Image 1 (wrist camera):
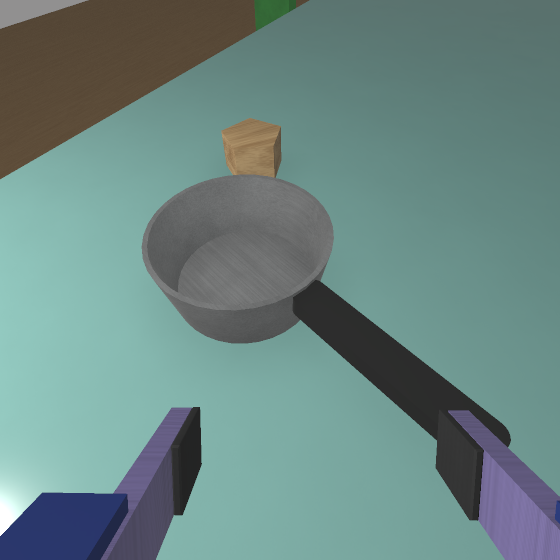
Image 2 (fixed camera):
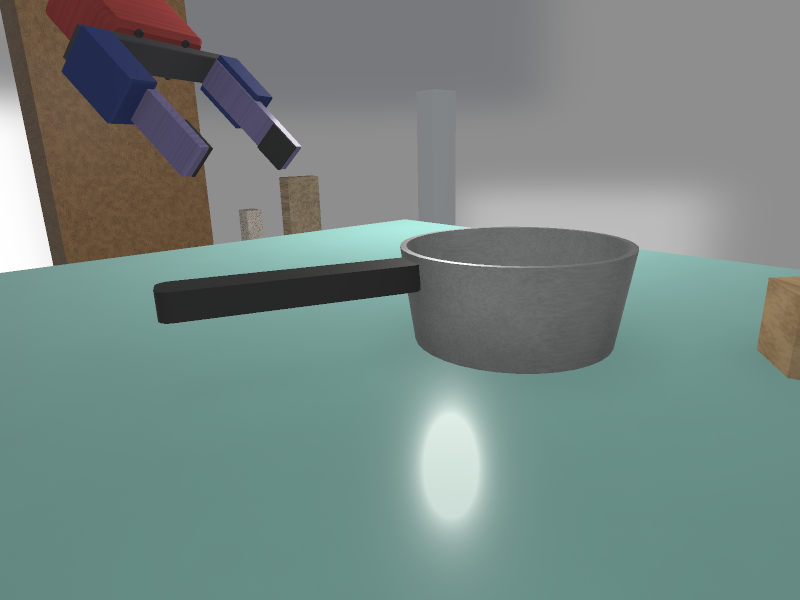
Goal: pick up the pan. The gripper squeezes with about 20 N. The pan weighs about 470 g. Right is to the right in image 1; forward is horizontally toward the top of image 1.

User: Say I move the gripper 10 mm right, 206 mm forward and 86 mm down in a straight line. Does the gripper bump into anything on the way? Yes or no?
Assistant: Yes
